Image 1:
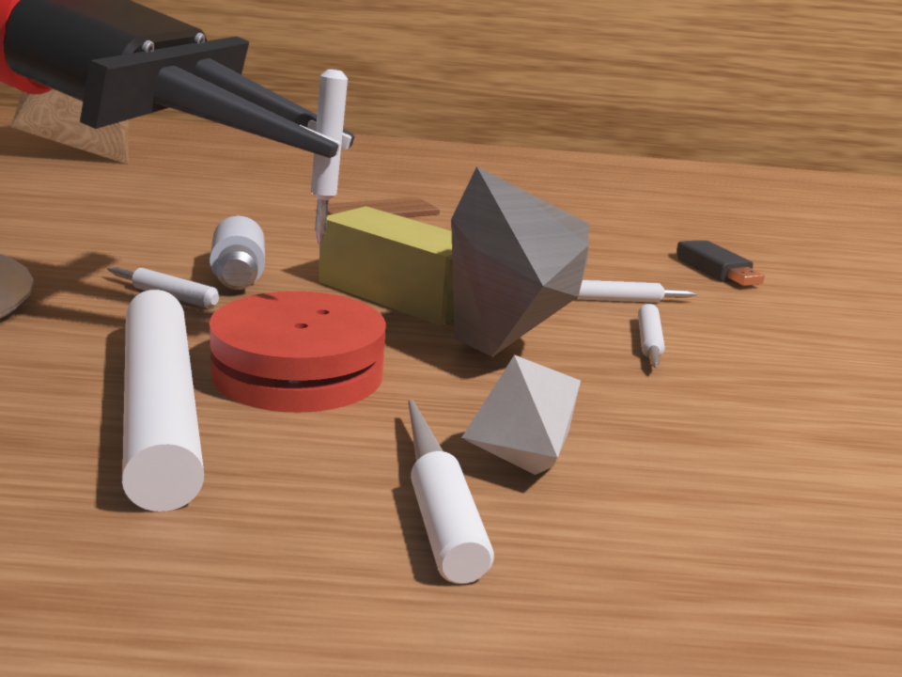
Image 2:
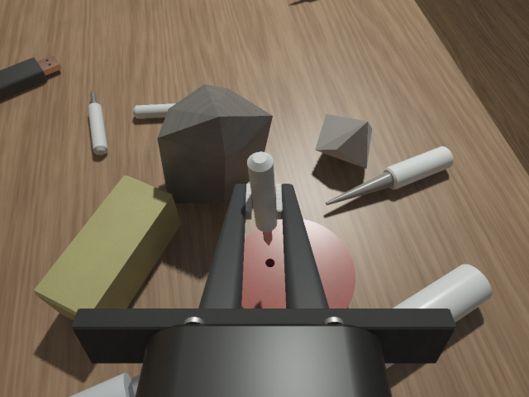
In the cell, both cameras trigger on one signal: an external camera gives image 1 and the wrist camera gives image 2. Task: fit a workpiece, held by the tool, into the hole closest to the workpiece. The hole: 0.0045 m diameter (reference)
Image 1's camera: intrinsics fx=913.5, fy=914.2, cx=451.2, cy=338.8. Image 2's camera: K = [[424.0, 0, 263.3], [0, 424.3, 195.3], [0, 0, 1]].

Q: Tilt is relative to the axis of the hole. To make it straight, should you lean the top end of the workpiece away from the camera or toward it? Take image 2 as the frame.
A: toward
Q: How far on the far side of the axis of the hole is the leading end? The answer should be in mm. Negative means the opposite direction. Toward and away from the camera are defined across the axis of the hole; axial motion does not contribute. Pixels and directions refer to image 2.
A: -2.2
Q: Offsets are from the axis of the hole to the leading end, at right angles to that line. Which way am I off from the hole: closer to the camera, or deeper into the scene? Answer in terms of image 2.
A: Closer to the camera.
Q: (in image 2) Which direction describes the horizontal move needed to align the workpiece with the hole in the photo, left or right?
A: Right
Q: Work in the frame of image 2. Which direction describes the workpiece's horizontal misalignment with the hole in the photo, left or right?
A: Left
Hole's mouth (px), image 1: (322,312)
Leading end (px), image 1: (319,245)
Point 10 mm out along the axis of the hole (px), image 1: (323,284)
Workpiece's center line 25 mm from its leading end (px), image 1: (325,171)
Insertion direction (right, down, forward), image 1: [-0.07, 0.92, 0.39]
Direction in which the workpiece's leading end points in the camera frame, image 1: [-0.14, 0.93, 0.35]
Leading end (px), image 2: (268,245)
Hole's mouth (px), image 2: (270,262)
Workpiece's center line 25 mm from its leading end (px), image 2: (265,213)
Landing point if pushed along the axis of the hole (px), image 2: (268,267)
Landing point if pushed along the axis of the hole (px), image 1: (317,310)
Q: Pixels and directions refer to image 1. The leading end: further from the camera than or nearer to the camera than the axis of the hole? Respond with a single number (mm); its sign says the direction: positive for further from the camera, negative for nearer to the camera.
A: +1.6
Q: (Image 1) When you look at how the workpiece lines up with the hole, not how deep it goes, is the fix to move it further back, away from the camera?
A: No
